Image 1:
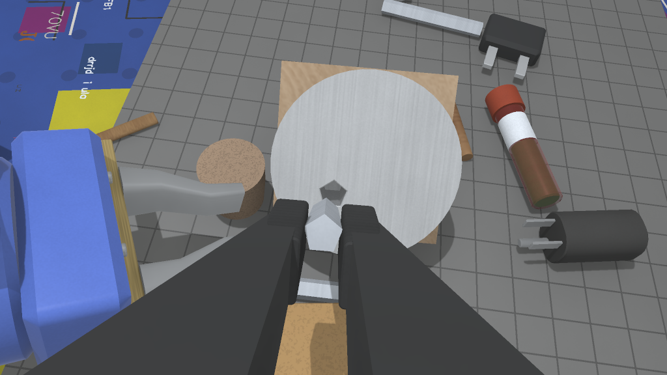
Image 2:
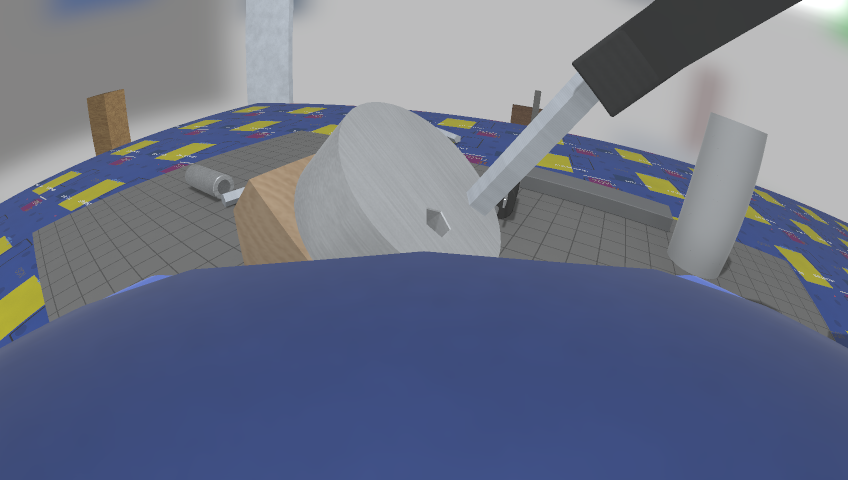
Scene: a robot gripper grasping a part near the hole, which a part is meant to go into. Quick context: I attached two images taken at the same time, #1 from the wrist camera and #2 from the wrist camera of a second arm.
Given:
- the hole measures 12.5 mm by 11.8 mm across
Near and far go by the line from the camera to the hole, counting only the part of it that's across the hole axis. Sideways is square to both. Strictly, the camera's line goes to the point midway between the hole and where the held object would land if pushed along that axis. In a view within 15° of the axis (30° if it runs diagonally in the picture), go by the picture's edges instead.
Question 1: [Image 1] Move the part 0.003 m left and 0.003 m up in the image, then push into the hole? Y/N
No. That move goes the wrong way. Swing the part's back end 10 degrees down in the image, pivoting on its tip. Move the part 0.003 m right and 0.003 m up in the image. Then slide it straight in.
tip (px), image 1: (325, 210)
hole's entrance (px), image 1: (332, 194)
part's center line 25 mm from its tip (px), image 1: (324, 216)
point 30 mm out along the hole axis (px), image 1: (332, 211)
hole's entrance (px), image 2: (437, 221)
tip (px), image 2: (478, 203)
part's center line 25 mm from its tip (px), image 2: (526, 153)
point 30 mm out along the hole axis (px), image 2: (498, 178)
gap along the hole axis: 0.020 m
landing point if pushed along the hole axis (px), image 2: (439, 230)
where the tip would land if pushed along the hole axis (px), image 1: (326, 199)
